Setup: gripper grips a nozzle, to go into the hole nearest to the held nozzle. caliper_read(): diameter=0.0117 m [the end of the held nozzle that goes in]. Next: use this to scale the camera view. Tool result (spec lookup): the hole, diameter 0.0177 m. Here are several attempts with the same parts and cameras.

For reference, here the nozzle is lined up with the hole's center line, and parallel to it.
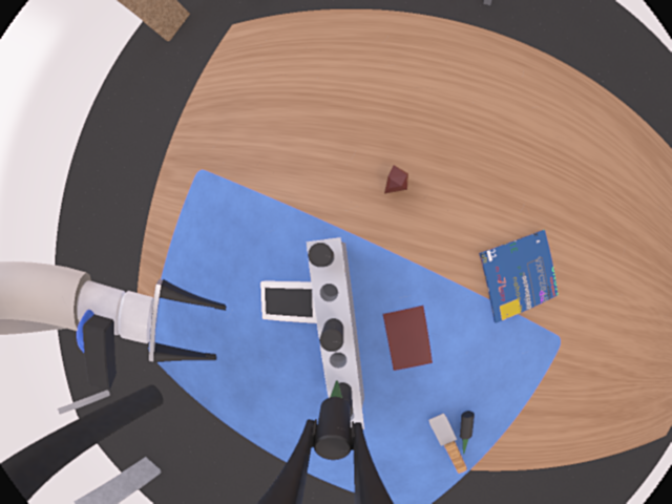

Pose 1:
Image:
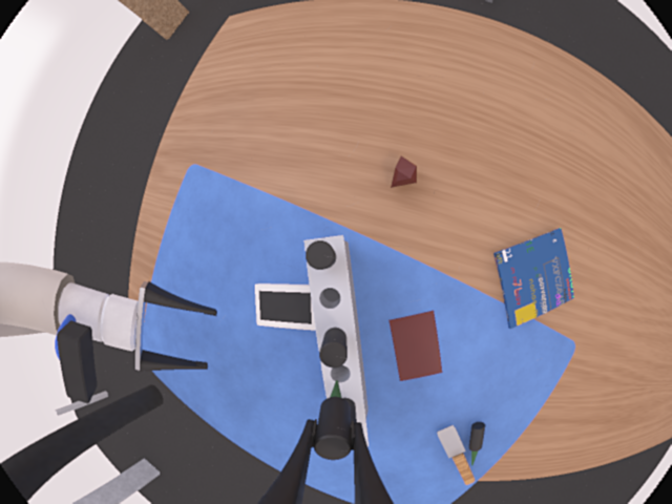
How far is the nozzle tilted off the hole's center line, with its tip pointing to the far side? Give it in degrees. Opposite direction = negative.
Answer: 0.0
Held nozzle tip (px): (336, 381)

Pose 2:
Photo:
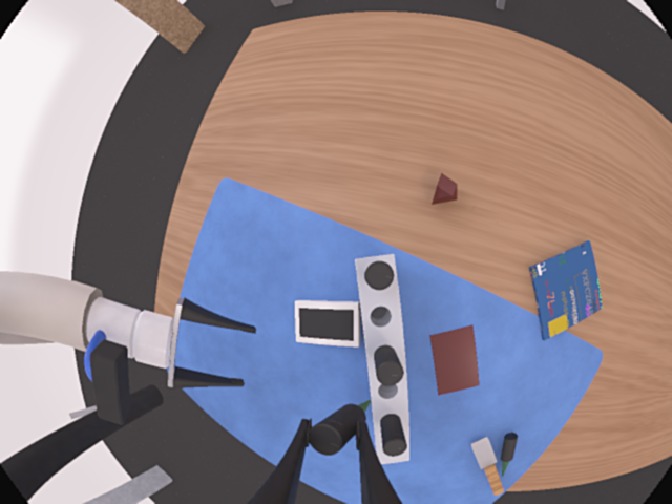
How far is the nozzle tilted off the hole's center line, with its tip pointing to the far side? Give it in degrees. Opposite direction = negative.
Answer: 14.8
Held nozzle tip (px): (369, 401)

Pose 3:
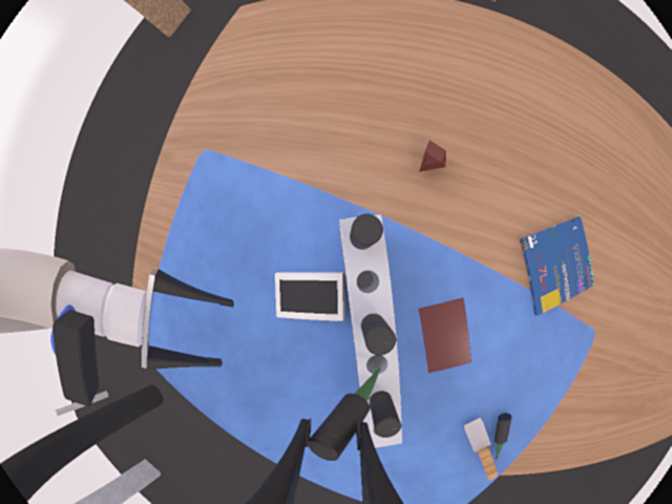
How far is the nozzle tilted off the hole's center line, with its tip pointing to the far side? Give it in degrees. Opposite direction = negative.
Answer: -5.7
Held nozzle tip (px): (379, 368)

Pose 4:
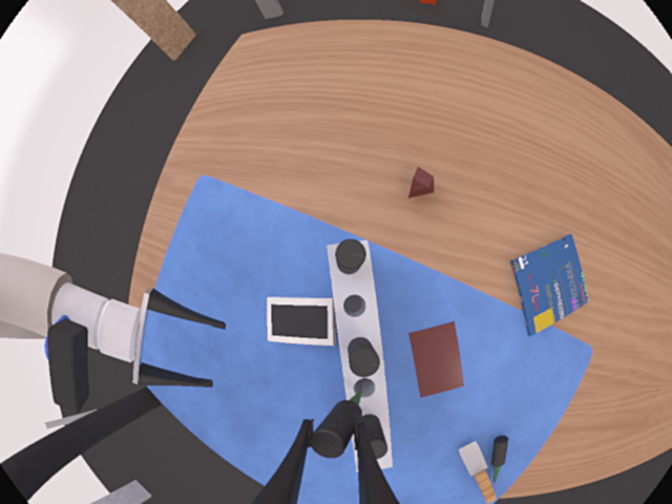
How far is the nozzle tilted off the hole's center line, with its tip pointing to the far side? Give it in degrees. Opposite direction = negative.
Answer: 3.5
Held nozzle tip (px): (361, 390)

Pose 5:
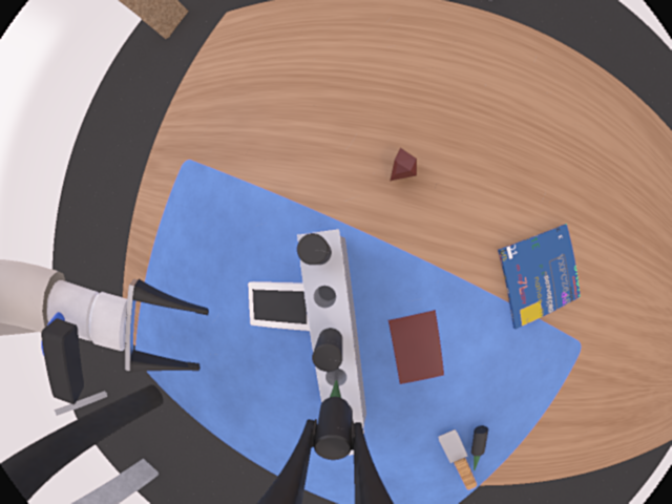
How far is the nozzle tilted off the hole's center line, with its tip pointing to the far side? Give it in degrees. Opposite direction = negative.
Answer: 0.0
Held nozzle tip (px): (336, 381)

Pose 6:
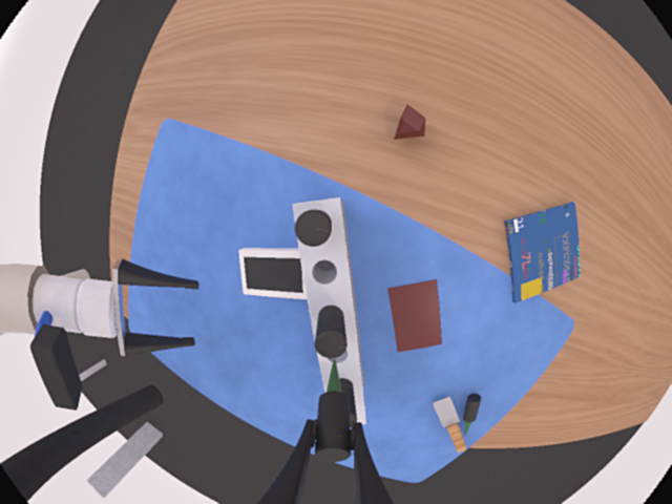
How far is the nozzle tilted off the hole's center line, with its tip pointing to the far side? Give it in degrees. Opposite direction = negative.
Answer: -5.9
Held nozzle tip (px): (334, 360)
